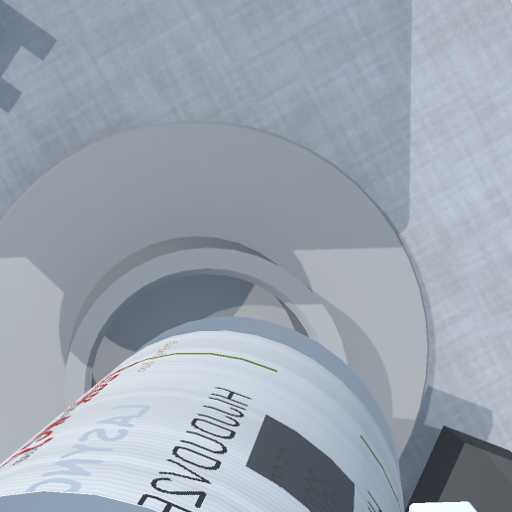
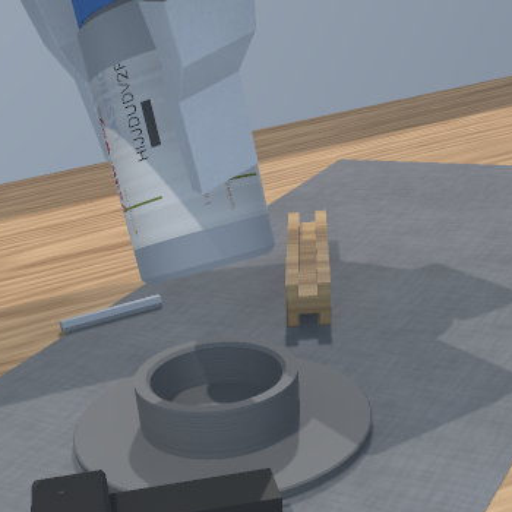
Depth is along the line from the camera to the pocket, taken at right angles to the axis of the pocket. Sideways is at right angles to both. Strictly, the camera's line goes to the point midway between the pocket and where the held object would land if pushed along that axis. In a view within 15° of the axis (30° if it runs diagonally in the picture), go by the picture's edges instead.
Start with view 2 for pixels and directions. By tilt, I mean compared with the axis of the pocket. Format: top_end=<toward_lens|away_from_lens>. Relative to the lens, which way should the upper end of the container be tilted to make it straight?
top_end=toward_lens
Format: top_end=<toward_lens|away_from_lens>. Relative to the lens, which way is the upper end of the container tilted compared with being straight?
top_end=away_from_lens
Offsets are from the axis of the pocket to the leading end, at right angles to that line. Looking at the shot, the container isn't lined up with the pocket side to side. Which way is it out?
Right
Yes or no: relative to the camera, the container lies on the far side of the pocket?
Yes
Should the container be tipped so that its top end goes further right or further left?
right
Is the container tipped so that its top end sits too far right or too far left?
left
